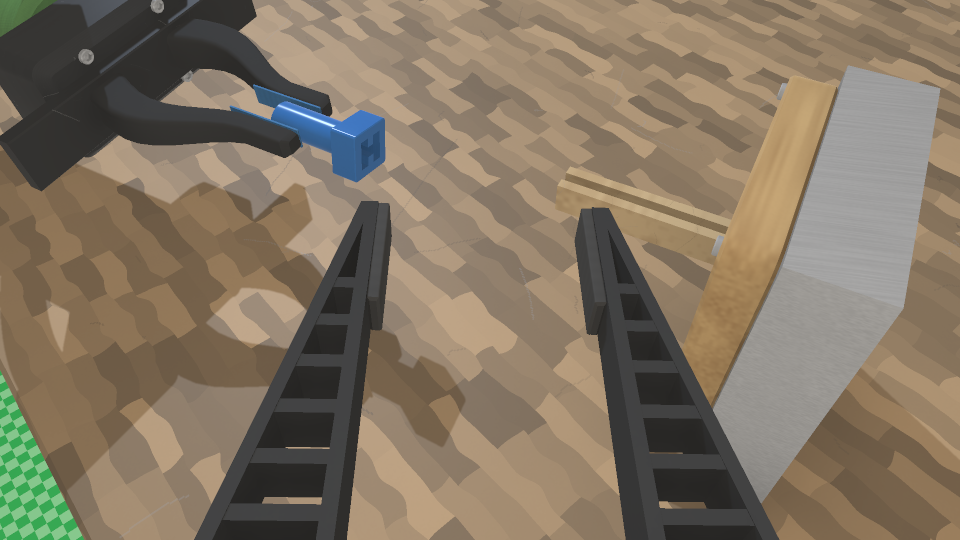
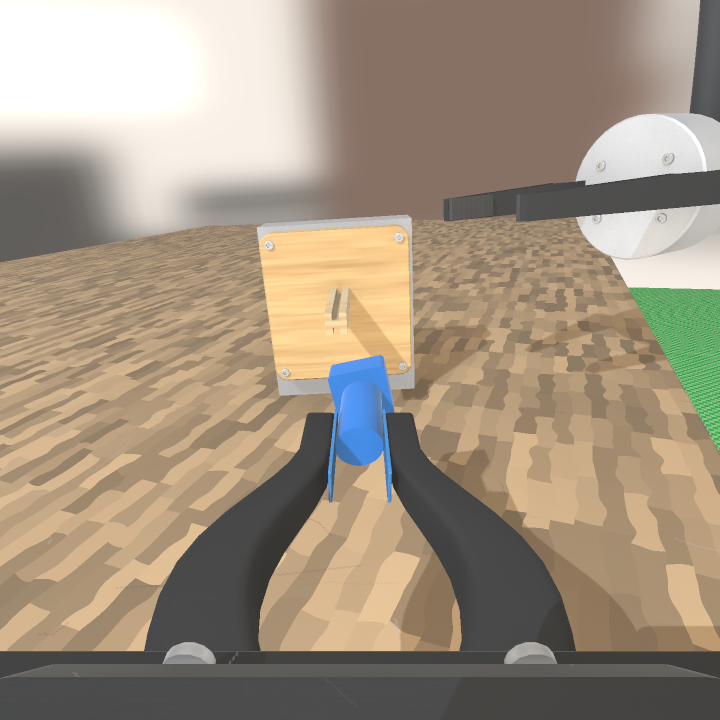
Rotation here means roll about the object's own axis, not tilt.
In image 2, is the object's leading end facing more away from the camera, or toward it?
away

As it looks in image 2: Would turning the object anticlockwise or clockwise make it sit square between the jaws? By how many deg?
clockwise, 13°

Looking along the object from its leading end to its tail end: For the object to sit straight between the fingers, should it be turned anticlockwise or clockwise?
anticlockwise

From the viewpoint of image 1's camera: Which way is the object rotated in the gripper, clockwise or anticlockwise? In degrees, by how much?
clockwise, 13°
